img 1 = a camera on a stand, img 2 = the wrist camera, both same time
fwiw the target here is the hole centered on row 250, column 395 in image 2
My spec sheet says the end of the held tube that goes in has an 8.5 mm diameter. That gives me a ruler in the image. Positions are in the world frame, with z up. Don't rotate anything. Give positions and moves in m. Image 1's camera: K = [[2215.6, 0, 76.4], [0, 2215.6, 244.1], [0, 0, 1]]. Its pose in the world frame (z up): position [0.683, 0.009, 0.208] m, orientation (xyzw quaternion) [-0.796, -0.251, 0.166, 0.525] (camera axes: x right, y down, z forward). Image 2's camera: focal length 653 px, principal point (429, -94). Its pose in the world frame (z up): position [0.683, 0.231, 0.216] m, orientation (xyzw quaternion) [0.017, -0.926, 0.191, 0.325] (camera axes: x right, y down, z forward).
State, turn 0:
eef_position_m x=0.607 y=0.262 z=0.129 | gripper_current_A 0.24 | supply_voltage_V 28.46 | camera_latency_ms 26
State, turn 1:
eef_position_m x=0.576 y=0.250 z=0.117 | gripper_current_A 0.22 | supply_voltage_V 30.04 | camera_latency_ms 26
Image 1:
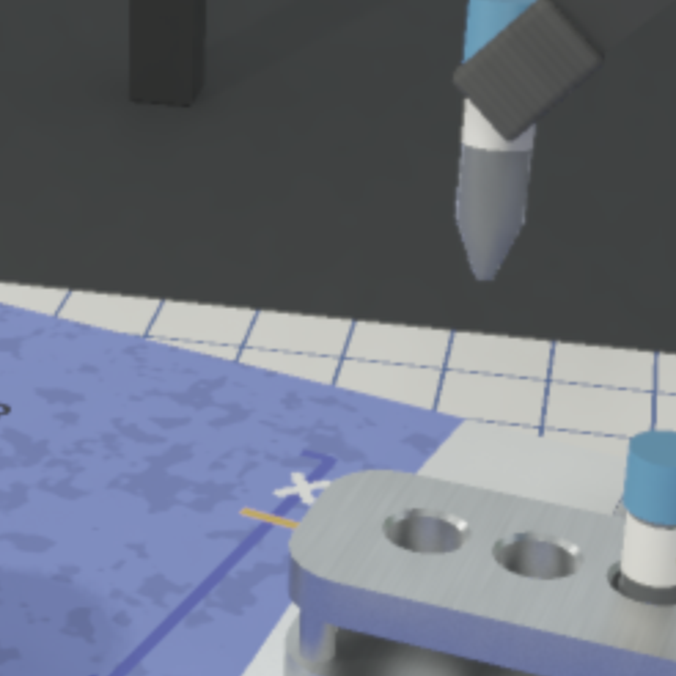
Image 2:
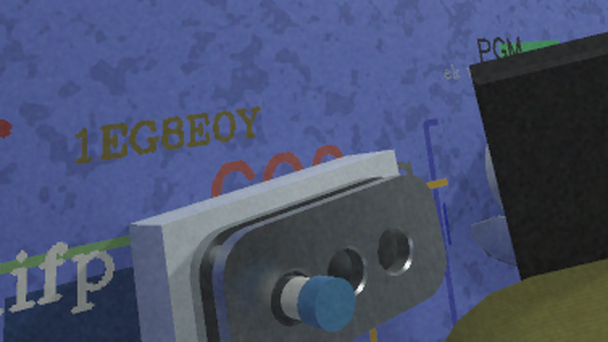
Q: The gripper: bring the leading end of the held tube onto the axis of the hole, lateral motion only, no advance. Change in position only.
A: x=-0.008 y=0.007 z=0.000

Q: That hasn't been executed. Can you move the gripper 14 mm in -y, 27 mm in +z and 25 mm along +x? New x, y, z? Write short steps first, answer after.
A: Now at x=0.576 y=0.250 z=0.117
Move by x=0.025 y=-0.014 z=0.027
x: 0.576 + 0.025 = 0.601
y: 0.250 - 0.014 = 0.236
z: 0.117 + 0.027 = 0.144
=> x=0.601 y=0.236 z=0.144
